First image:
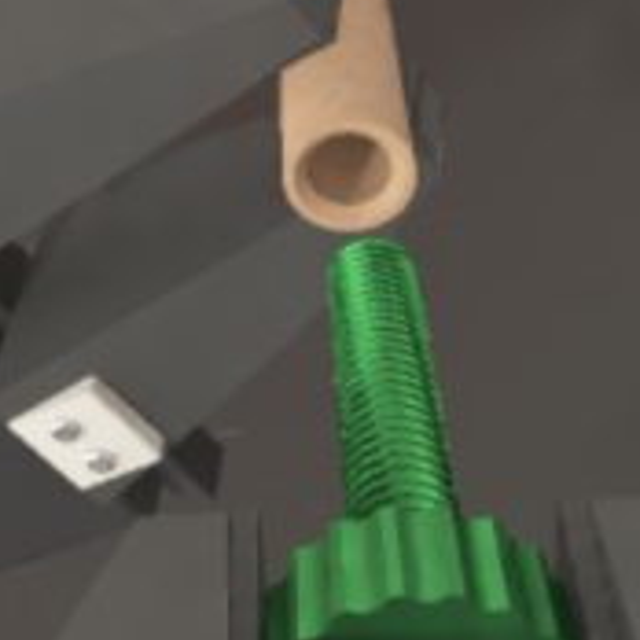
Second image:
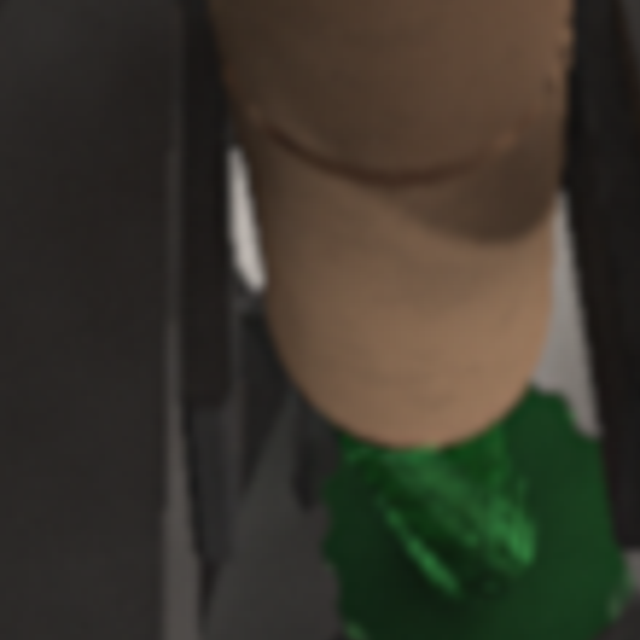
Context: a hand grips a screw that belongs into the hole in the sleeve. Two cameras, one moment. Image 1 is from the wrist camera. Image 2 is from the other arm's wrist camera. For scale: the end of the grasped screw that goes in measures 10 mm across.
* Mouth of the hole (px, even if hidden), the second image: [407, 281]
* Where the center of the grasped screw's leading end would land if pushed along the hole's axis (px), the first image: [362, 179]
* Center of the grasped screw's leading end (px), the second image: [393, 366]
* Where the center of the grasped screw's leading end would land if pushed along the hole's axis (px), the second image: [384, 262]
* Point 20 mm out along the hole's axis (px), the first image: [360, 284]
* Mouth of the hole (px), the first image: [349, 176]
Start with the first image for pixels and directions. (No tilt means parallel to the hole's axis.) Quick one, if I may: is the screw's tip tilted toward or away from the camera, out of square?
Away
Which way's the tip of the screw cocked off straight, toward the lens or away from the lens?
Away
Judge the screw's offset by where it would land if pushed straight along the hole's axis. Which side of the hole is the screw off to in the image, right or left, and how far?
Right, 1.5 mm
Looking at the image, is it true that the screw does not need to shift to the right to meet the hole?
Yes
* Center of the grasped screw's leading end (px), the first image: [372, 274]
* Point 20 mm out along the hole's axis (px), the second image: [414, 396]
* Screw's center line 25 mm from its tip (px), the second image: [436, 456]
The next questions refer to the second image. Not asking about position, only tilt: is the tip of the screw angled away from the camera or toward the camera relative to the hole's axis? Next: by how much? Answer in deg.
Toward, 4°
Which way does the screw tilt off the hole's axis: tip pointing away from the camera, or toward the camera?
Toward
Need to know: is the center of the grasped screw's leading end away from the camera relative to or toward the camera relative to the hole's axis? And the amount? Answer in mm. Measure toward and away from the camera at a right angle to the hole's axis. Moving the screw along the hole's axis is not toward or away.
Away, 1.0 mm
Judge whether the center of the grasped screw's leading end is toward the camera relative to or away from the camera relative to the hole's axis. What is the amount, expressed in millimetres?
Away, 1.0 mm
